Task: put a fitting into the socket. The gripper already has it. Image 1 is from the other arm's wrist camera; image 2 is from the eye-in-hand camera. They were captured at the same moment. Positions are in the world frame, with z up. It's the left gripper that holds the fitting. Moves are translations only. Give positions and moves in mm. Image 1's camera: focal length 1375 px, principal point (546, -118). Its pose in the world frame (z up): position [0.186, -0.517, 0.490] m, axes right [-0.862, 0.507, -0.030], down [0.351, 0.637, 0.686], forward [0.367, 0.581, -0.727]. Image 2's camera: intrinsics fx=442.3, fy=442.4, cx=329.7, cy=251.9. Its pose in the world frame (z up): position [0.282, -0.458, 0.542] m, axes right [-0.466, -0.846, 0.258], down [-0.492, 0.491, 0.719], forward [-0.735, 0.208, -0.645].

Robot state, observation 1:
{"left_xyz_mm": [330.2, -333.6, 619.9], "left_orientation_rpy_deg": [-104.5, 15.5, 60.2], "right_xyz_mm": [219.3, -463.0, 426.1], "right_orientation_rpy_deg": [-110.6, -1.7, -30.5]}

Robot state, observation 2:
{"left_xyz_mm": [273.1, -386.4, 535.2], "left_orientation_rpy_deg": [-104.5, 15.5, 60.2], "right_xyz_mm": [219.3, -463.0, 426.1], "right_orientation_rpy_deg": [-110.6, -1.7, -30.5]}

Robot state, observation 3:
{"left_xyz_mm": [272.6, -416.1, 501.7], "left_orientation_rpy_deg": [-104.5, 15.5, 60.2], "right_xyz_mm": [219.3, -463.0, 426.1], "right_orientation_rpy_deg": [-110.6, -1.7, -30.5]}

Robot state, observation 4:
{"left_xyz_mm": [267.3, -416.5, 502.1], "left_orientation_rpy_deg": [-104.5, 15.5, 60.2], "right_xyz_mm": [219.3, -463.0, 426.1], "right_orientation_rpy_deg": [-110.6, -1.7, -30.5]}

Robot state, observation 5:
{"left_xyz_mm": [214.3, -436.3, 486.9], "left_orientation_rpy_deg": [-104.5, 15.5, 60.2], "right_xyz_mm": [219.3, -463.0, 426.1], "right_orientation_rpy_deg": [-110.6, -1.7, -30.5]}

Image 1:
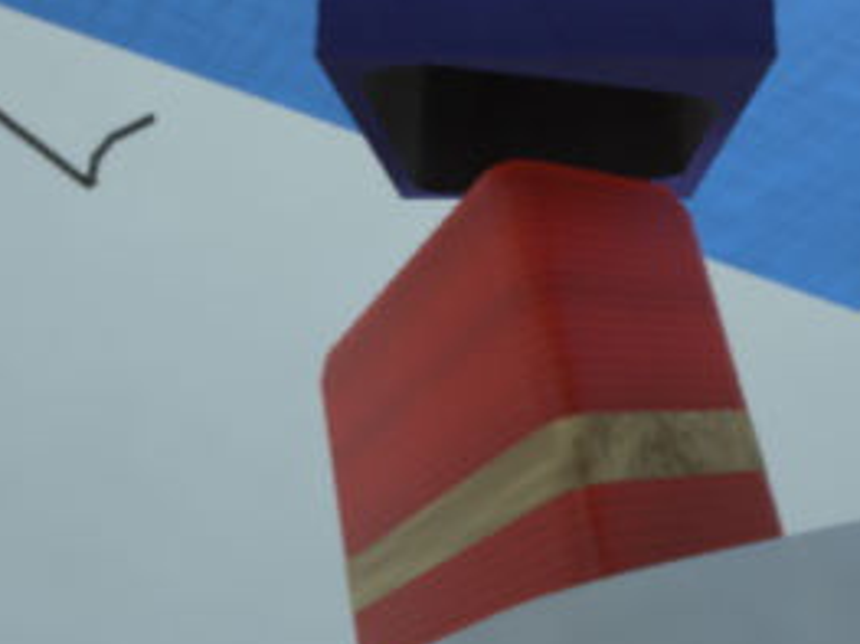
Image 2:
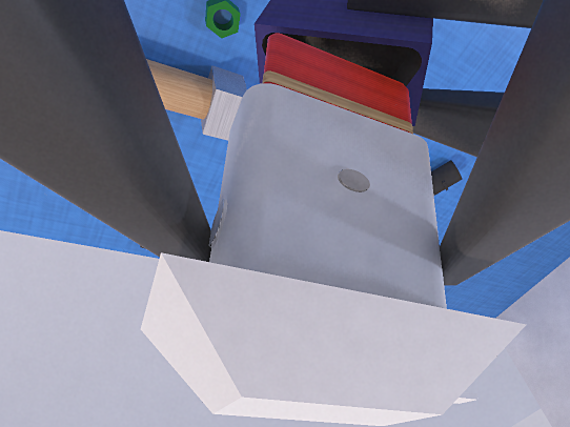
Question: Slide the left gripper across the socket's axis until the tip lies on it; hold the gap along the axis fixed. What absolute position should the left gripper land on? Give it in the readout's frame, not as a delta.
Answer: [211.8, -435.7, 487.2]
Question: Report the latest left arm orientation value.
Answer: [-104.5, 15.5, 60.2]
